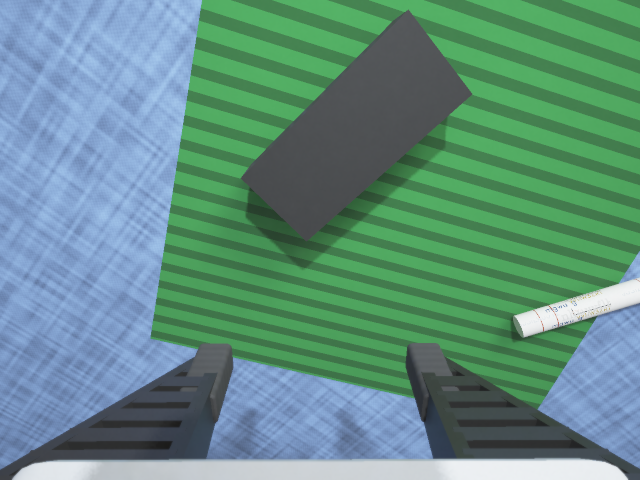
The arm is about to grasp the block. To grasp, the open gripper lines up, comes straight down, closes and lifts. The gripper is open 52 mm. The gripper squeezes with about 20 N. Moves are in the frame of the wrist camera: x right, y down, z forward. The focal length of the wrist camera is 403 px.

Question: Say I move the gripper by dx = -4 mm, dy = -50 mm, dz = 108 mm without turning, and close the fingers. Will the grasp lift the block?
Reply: No.

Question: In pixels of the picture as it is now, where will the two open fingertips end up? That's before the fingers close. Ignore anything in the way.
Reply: (267, 212) and (358, 212)

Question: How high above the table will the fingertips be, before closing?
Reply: 33 mm

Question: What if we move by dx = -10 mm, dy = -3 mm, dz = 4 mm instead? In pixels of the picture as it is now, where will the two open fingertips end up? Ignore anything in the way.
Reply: (203, 340) and (370, 340)

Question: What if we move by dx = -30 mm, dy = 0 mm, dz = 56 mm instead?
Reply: (193, 319) and (311, 318)

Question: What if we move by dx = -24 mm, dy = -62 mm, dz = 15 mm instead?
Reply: (172, 160) and (326, 159)

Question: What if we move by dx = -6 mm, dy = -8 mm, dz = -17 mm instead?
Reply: (198, 343) and (398, 343)

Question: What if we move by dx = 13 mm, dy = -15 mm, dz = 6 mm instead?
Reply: (278, 303) and (442, 303)

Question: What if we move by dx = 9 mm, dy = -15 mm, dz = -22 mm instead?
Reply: (249, 318) and (459, 318)

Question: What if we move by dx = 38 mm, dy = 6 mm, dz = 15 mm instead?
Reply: (355, 360) and (509, 360)

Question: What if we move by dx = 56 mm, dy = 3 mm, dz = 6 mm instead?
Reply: (413, 360) and (577, 360)
